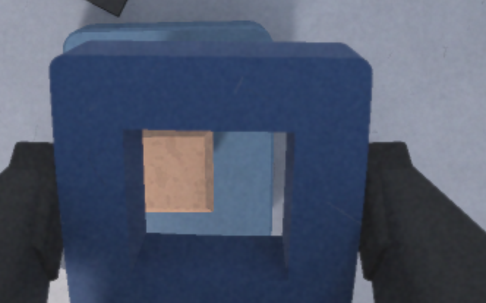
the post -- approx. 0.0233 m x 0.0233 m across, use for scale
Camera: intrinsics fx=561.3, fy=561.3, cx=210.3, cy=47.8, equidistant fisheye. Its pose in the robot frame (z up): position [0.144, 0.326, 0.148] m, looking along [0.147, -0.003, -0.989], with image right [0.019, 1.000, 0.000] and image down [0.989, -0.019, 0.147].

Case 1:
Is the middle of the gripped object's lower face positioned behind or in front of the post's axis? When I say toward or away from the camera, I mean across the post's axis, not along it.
In front
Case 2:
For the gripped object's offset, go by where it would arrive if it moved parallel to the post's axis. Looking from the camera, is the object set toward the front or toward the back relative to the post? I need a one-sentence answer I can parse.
It is set toward the front.
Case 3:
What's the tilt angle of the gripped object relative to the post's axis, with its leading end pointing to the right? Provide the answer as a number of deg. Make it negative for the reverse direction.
3
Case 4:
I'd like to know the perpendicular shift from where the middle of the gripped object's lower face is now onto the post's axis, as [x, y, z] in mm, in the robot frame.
[13.3, -11.9, 0.0]
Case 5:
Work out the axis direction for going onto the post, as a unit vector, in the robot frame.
[0.00, 0.00, -1.00]
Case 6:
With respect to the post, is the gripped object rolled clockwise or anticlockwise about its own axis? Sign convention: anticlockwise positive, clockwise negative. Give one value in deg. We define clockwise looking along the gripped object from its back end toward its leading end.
-1
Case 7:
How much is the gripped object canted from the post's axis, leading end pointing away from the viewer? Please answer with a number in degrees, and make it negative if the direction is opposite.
-1
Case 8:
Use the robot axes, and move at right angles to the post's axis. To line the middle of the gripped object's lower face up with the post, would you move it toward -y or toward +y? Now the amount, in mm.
11.9 mm -y
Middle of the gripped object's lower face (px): (214, 172)
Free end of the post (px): (166, 173)
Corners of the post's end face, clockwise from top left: (126, 137), (204, 136), (206, 208), (130, 208)
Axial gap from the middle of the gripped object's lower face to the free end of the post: 33.9 mm
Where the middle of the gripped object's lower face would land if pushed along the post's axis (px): (213, 122)
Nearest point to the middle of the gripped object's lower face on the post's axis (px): (153, 236)
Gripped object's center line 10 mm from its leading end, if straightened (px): (214, 193)
